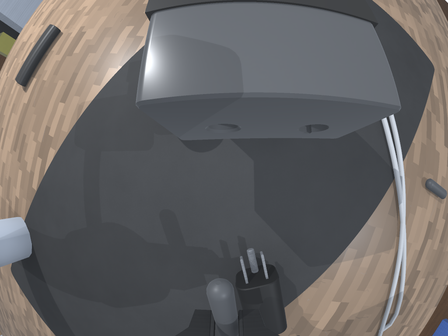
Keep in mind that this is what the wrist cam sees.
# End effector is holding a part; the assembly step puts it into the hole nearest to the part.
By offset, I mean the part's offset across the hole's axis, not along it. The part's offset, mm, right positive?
-3 mm
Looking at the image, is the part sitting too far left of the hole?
Yes
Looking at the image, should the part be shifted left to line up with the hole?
No
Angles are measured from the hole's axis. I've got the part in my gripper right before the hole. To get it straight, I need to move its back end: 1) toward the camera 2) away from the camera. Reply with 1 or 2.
1
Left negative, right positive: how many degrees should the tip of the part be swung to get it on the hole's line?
6°
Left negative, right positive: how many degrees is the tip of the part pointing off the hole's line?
-6°
